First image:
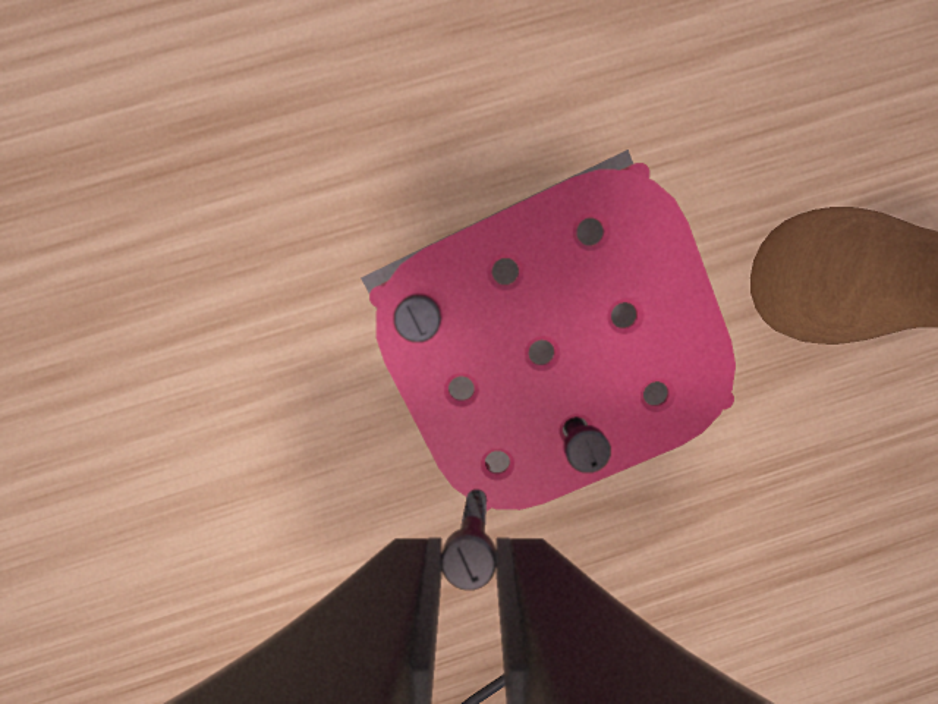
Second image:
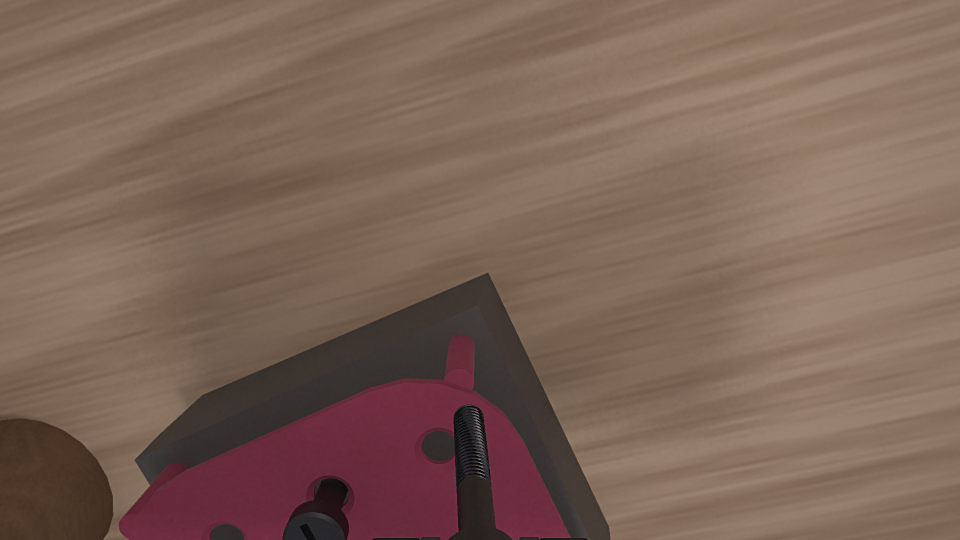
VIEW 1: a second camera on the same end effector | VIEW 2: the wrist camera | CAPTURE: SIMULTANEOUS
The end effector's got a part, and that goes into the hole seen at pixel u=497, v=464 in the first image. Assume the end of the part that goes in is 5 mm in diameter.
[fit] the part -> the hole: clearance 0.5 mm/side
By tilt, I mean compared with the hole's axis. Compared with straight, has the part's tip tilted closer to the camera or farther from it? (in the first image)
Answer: Farther from the camera.
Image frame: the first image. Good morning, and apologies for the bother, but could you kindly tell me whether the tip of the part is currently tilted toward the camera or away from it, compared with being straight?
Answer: Away
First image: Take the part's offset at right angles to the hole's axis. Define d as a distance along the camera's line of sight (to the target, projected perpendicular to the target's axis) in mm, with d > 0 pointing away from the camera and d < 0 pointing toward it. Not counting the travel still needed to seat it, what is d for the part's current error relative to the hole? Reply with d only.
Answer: 7
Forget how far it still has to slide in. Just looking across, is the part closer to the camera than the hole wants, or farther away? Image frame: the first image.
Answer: farther away
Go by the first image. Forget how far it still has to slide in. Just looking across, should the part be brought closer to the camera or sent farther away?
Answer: closer
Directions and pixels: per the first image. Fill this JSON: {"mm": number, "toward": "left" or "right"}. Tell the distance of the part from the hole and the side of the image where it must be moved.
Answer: {"mm": 6, "toward": "right"}
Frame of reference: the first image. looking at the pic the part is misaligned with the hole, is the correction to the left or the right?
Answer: to the right
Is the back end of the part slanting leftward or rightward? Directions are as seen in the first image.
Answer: It slants leftward.
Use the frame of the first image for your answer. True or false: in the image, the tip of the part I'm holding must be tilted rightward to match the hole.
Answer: False
